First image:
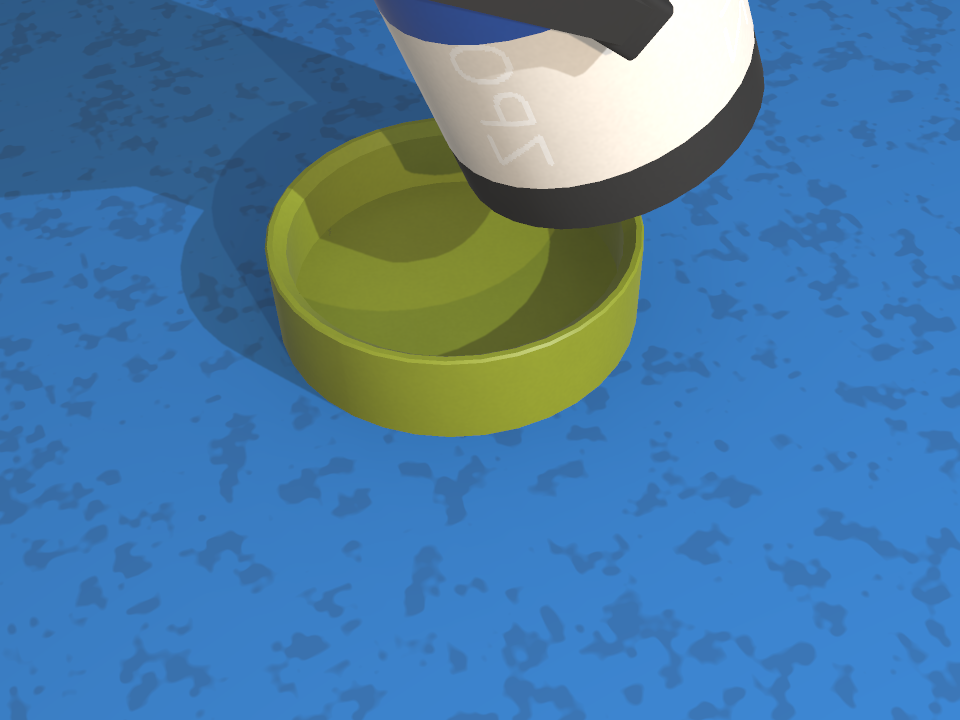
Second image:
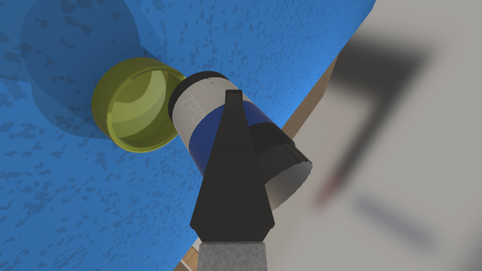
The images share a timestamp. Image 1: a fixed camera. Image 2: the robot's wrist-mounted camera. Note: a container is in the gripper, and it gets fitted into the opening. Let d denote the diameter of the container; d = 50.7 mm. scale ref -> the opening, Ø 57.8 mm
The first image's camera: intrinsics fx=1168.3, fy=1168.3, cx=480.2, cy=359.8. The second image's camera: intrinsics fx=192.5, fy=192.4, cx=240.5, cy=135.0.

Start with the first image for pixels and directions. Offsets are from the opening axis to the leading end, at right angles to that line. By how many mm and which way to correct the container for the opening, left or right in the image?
25.9 mm left
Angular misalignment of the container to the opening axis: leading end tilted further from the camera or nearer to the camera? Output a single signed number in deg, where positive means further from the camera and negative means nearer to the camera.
+5
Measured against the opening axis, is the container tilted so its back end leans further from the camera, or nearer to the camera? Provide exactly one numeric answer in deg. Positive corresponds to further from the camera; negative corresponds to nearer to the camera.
-5
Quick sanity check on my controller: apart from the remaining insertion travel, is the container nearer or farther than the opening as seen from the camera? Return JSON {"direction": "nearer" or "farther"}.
{"direction": "farther"}
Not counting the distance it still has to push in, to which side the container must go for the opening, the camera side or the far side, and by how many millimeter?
To the camera side, 7.8 mm.
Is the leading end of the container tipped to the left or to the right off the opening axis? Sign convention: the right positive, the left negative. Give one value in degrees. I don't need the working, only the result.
+19
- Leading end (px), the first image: [610, 121]
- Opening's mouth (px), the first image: [454, 225]
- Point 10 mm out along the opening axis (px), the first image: [451, 178]
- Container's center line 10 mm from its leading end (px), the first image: [593, 75]
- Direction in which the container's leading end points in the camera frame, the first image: [0.35, 0.59, 0.73]
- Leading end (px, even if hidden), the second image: [202, 102]
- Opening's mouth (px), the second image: [157, 113]
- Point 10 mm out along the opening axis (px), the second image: [167, 119]
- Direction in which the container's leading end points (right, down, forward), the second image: [-0.53, -0.64, 0.55]
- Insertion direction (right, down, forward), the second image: [-0.79, -0.47, 0.39]
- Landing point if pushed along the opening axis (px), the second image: [187, 94]
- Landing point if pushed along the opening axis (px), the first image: [605, 197]
